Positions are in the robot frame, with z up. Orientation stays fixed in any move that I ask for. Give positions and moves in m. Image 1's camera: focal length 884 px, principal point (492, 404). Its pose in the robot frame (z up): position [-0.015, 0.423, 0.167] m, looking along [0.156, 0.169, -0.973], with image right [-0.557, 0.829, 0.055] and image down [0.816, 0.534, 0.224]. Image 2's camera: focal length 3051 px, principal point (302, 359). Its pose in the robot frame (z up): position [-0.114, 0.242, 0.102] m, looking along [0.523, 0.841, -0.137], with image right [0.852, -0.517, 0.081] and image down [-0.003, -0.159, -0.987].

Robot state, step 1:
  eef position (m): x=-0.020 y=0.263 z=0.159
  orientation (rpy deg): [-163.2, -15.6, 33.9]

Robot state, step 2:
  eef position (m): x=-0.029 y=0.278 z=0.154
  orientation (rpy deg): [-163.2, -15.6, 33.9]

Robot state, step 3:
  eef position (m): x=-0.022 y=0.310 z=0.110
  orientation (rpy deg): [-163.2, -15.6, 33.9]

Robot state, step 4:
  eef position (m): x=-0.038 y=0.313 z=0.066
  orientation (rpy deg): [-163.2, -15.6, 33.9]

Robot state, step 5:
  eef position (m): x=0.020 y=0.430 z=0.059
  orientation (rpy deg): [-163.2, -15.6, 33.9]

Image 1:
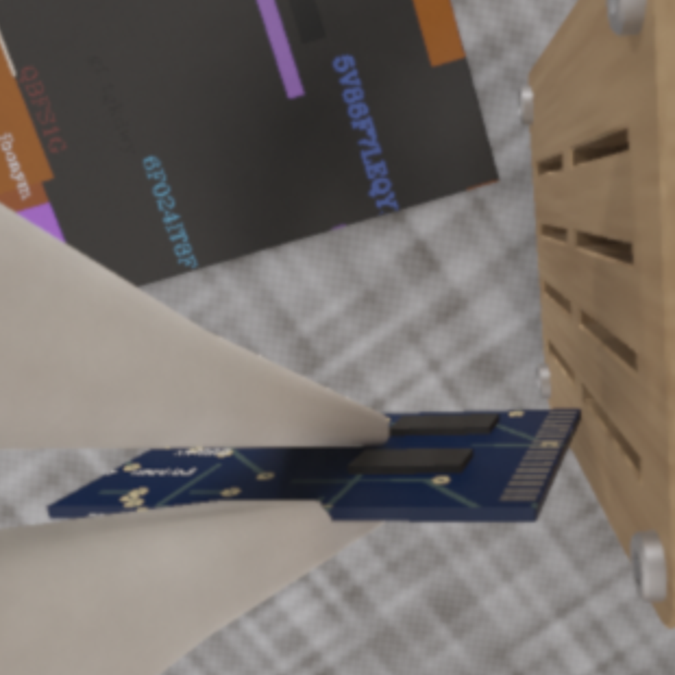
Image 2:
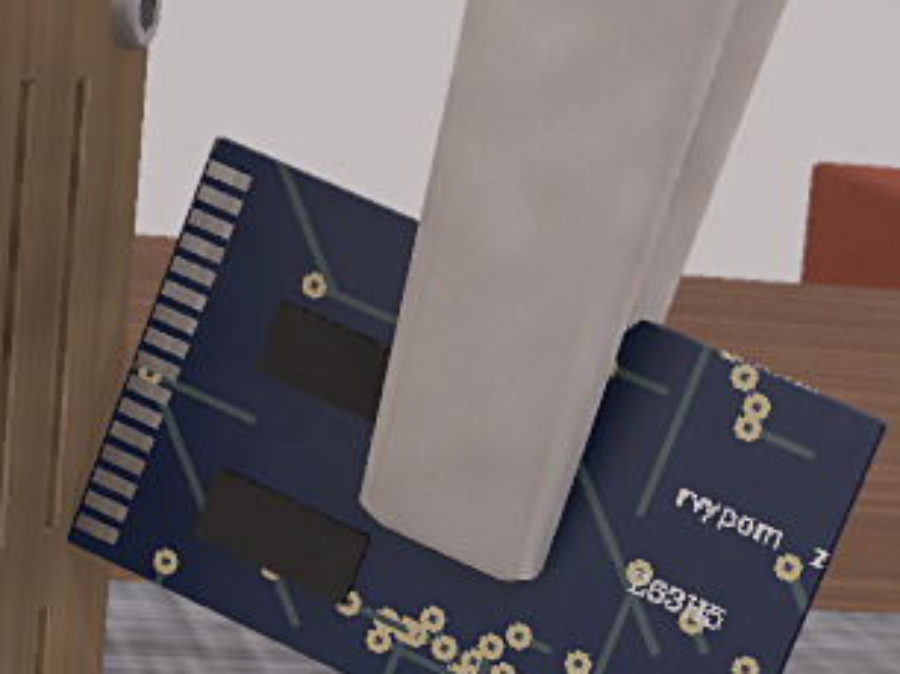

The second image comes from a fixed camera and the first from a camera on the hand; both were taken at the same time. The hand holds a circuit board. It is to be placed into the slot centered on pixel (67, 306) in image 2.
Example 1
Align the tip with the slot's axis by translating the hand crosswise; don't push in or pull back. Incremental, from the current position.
x=-0.003 y=-0.002 z=0.002
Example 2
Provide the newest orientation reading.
[-163.2, -15.6, 33.9]
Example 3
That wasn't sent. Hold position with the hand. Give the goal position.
x=0.020 y=0.430 z=0.059
